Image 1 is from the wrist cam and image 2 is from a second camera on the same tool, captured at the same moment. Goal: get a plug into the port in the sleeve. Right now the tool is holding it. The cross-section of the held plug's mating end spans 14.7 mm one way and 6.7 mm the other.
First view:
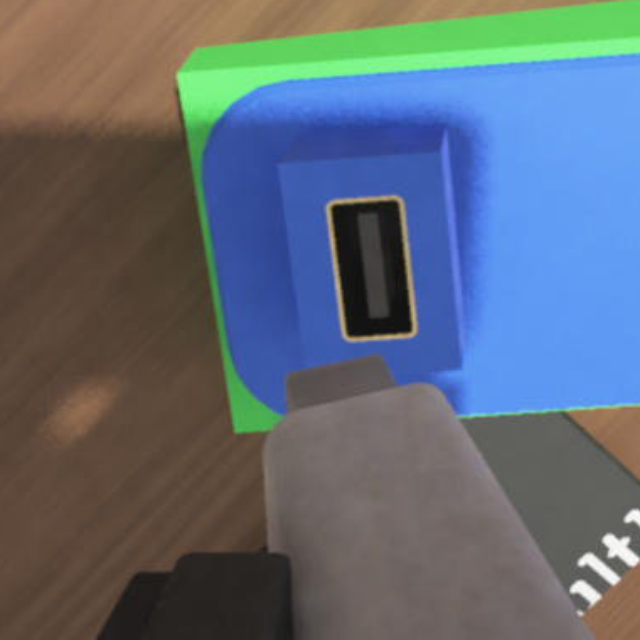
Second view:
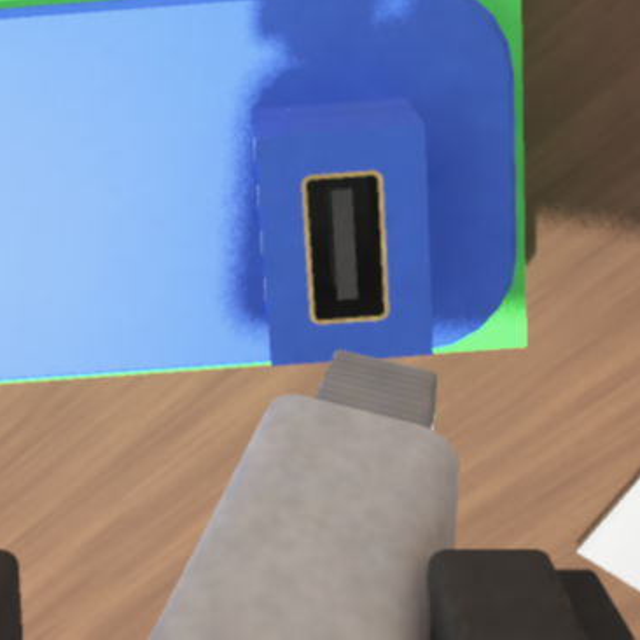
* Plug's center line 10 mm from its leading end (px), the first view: (373, 560)
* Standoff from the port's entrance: 28.9 mm
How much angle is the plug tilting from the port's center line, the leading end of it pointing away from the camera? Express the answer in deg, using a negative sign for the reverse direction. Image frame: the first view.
9.6
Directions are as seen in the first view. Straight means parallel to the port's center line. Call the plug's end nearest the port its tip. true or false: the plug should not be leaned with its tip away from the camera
true
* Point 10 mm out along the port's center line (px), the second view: (361, 300)
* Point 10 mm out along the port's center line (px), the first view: (357, 322)
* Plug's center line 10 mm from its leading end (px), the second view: (345, 573)
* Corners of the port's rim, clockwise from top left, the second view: (305, 179), (378, 174), (384, 315), (314, 320)
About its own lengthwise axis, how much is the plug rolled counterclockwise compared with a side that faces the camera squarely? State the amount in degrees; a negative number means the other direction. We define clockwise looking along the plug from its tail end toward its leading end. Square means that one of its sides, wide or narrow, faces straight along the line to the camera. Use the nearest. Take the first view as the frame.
-14.6
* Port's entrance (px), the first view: (372, 269)
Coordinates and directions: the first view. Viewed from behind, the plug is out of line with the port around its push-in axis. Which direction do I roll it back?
Counterclockwise
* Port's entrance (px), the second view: (345, 248)
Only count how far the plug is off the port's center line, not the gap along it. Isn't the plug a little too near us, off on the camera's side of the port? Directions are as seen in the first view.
Yes
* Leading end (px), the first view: (337, 459)
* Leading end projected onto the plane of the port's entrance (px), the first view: (386, 263)
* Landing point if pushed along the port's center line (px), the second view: (330, 255)
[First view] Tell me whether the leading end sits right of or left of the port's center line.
Right
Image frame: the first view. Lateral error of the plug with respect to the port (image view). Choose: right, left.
Right
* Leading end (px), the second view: (382, 453)
